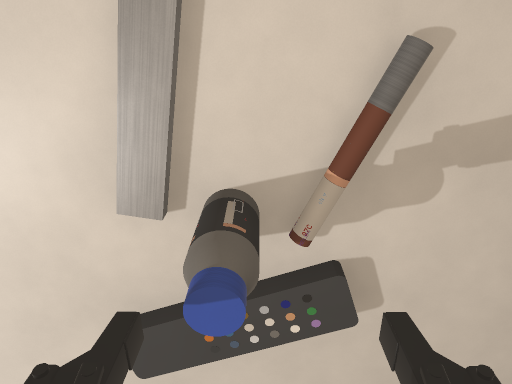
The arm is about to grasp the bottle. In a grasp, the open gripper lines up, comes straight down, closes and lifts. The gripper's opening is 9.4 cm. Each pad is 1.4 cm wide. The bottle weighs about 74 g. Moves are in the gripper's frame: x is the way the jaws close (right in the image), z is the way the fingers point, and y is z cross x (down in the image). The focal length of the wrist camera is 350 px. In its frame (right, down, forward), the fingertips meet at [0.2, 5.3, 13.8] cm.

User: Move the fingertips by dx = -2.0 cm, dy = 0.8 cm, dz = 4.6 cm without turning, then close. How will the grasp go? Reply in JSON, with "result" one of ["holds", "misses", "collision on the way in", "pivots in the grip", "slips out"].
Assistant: {"result": "holds"}
